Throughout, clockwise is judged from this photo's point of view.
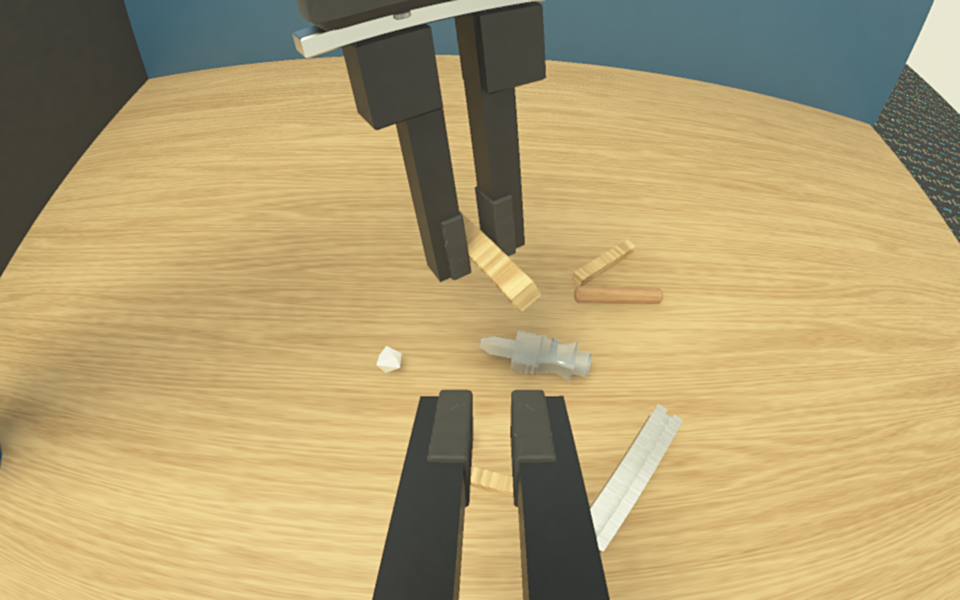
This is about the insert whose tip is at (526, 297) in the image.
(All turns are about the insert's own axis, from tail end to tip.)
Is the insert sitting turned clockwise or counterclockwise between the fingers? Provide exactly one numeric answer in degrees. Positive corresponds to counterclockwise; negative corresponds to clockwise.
+22.0
